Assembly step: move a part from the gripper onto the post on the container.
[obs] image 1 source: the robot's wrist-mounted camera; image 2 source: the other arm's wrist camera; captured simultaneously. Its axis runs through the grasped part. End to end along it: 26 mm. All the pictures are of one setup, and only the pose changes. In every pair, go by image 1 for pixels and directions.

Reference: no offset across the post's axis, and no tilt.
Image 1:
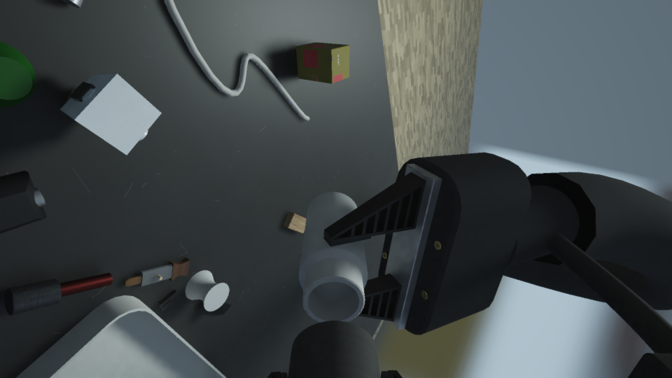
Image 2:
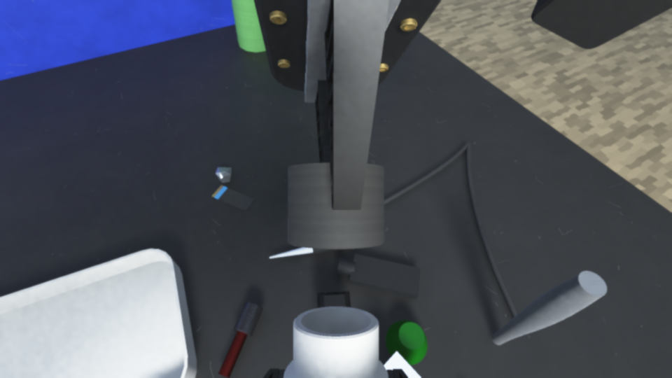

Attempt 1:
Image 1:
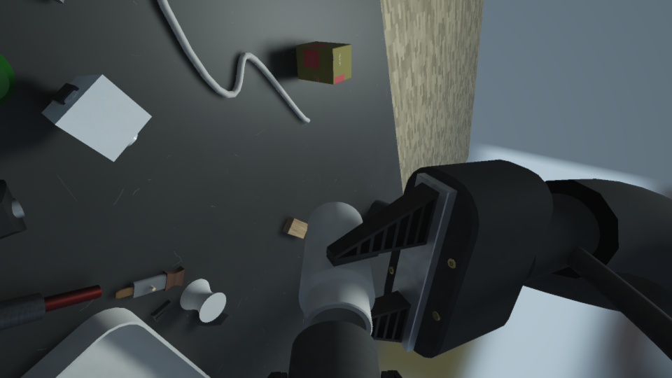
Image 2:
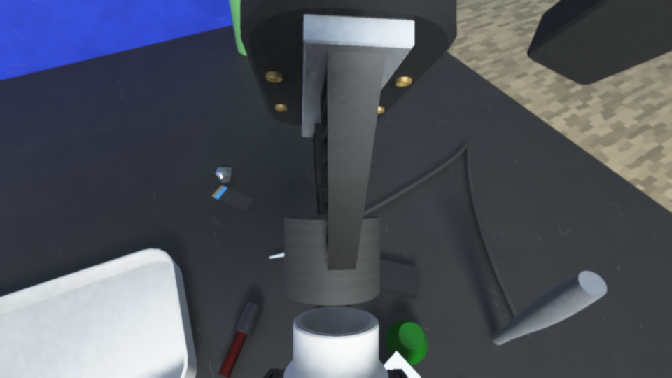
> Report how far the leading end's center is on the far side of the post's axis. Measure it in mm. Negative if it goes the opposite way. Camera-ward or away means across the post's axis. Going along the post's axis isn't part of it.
+1
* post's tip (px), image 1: (337, 329)
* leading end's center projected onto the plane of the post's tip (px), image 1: (333, 332)

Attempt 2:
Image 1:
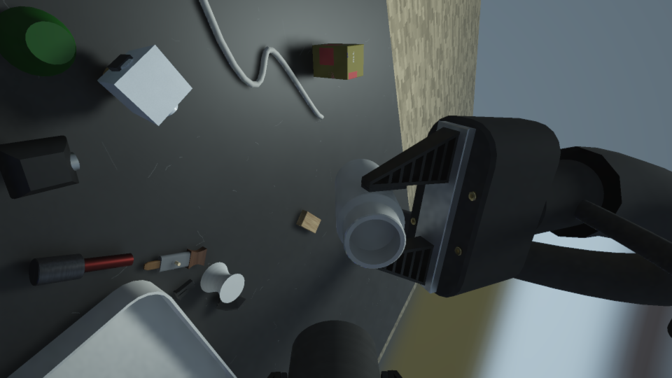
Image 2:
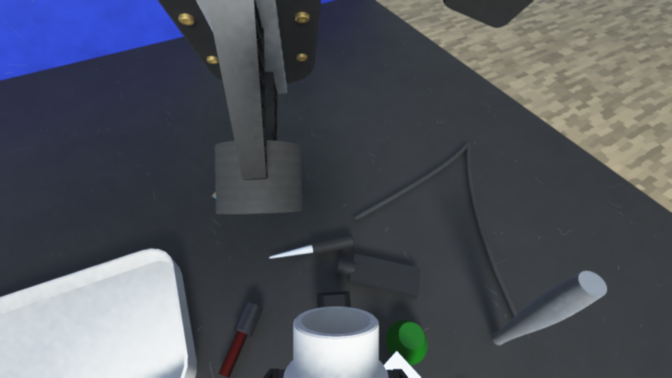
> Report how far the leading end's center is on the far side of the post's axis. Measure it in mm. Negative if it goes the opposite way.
+26
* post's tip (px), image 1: (374, 242)
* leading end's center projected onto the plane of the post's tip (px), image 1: (333, 293)
